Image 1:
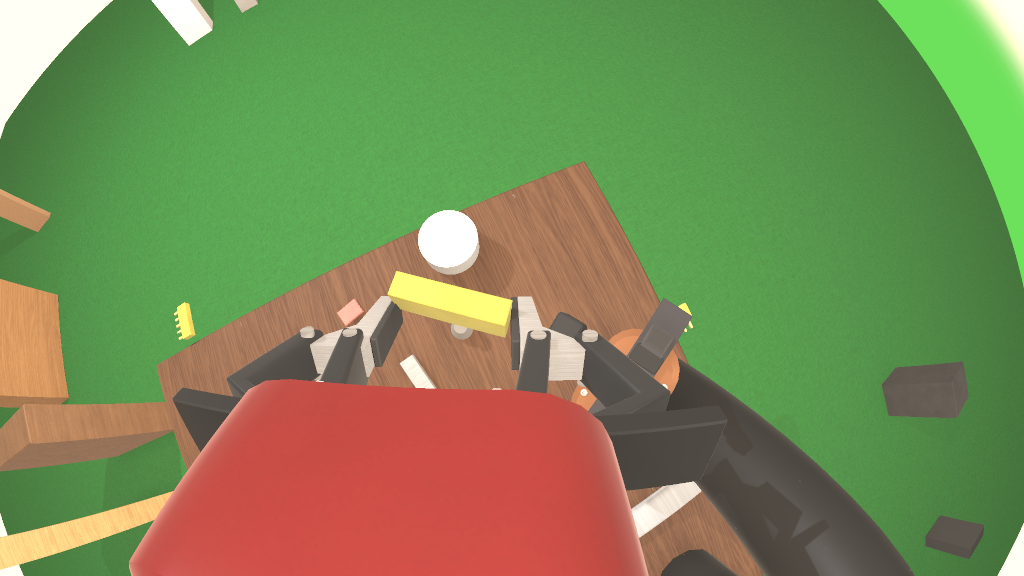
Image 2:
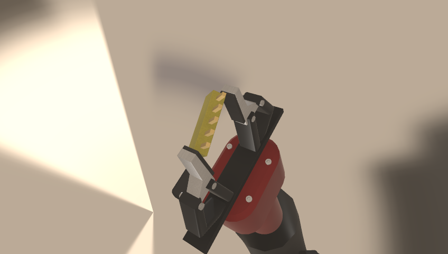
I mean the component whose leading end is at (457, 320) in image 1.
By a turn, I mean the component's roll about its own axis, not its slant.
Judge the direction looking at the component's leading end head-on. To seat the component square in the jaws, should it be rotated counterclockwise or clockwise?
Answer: clockwise
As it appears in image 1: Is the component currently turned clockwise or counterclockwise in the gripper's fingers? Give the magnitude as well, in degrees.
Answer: 15° clockwise
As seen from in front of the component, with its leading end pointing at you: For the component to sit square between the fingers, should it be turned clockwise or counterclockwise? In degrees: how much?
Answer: 15° clockwise
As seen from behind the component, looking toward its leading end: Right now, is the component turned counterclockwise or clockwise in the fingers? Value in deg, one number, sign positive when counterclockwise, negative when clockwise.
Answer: -15
